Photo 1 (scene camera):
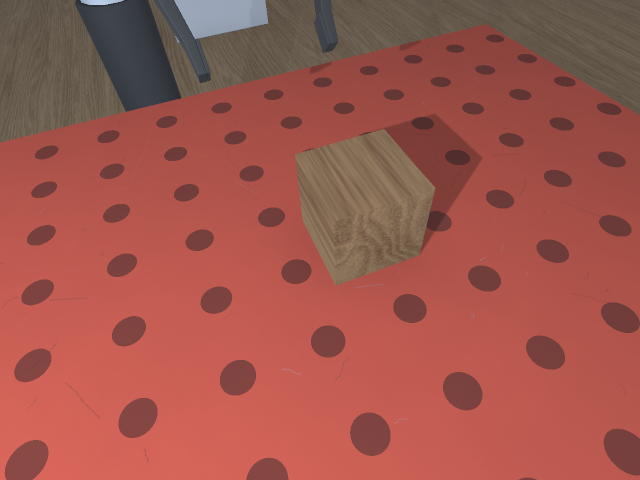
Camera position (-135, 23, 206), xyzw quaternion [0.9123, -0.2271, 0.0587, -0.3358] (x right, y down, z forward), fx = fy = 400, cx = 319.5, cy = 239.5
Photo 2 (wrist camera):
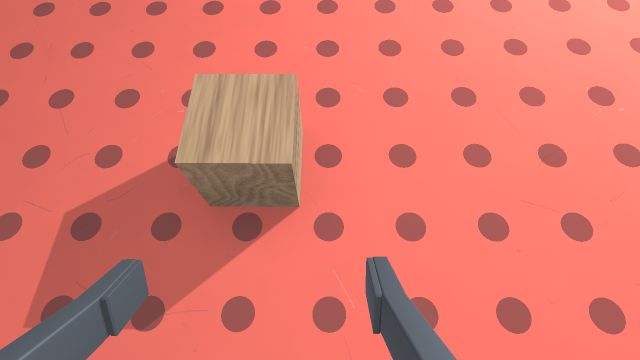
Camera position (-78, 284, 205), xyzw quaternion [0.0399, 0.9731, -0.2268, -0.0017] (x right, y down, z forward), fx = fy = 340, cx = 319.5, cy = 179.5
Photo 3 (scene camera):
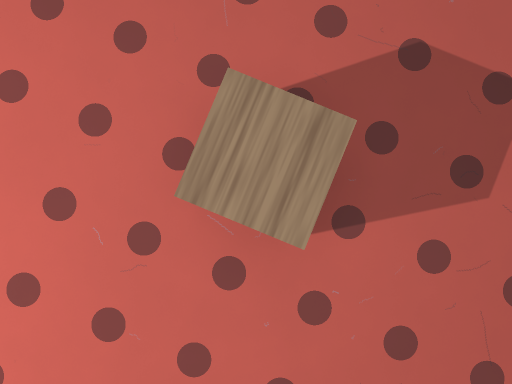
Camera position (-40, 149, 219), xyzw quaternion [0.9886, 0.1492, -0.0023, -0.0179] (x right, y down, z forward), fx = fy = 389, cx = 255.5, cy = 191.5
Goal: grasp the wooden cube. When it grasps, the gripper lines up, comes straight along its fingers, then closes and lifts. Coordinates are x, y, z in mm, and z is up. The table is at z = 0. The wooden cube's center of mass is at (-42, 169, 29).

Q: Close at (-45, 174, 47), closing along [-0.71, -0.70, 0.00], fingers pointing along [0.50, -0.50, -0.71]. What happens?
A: A finger hits the wooden cube on the way in.
